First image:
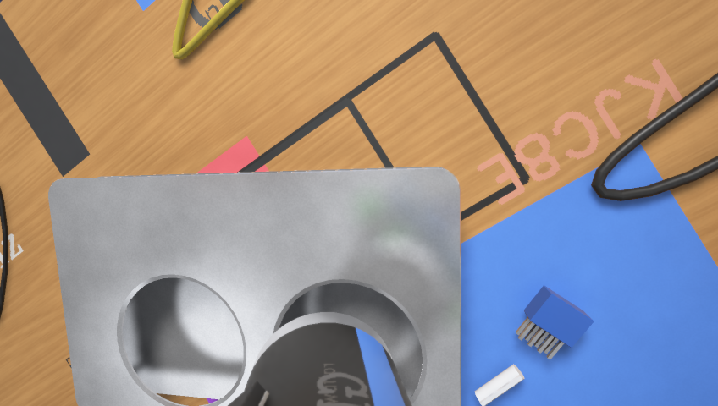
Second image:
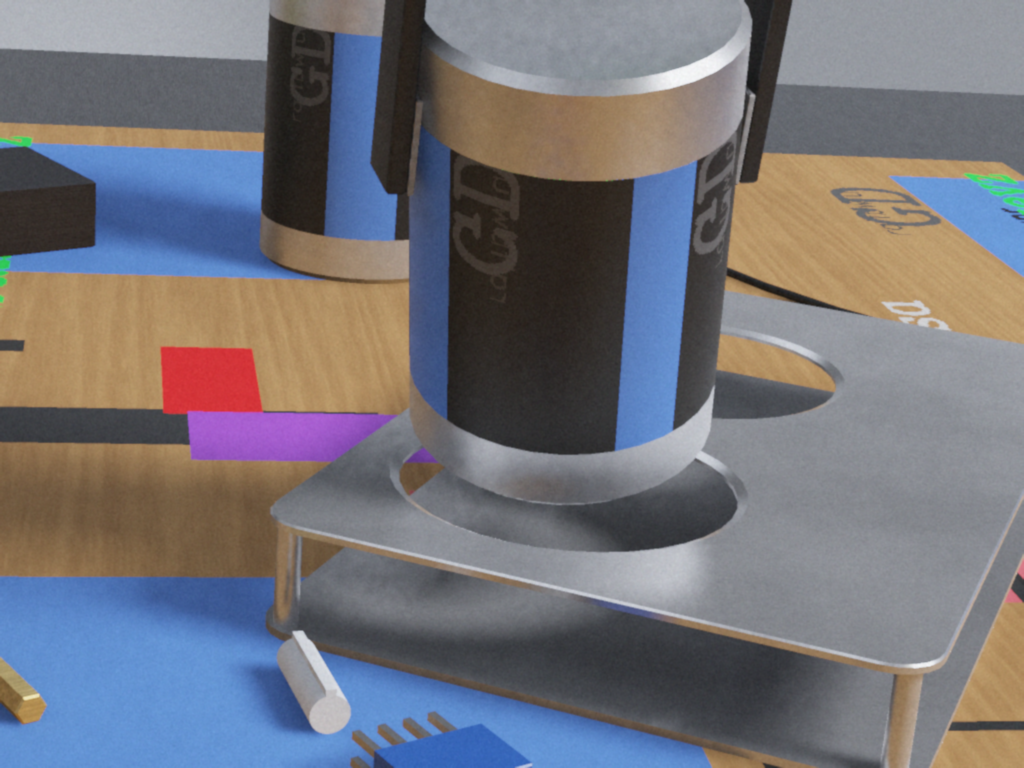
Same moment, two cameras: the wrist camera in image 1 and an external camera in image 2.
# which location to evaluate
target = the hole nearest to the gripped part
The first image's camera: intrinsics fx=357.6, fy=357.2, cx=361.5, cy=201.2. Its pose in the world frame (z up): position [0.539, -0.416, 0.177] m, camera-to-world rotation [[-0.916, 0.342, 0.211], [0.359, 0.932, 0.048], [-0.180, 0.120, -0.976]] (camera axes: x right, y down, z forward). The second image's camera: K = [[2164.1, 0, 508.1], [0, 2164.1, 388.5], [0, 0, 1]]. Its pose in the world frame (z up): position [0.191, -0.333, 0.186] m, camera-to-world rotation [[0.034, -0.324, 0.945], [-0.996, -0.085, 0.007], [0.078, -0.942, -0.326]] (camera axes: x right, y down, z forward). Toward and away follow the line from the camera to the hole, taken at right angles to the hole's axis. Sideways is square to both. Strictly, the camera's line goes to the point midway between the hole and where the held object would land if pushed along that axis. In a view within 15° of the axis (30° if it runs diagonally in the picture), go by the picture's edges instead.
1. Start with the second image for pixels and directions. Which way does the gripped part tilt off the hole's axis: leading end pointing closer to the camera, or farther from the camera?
farther
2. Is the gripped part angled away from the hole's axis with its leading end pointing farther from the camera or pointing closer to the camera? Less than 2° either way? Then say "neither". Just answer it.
farther
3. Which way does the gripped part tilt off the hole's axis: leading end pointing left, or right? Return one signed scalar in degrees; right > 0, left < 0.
1.7
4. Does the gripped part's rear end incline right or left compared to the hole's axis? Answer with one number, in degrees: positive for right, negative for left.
-1.7
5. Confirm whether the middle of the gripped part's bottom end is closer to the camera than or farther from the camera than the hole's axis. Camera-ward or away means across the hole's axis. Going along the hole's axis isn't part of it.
farther
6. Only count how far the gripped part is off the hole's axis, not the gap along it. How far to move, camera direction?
9.2 mm toward the camera.
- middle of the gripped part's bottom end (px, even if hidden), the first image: (324, 380)
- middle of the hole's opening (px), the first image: (346, 355)
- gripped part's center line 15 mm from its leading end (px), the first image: (324, 400)
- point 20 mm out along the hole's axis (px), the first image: (335, 382)
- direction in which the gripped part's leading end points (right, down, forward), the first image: [-0.11, -0.05, 0.99]
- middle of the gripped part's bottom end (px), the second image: (559, 415)
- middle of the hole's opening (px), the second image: (568, 479)
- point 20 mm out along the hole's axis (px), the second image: (577, 387)
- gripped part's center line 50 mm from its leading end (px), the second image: (570, 209)
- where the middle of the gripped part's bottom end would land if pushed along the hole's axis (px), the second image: (555, 462)
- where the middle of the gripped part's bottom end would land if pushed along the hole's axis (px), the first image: (330, 366)
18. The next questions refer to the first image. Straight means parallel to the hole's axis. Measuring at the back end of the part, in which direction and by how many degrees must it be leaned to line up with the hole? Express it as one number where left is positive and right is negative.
+13.9°
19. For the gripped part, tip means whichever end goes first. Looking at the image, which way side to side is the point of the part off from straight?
Left
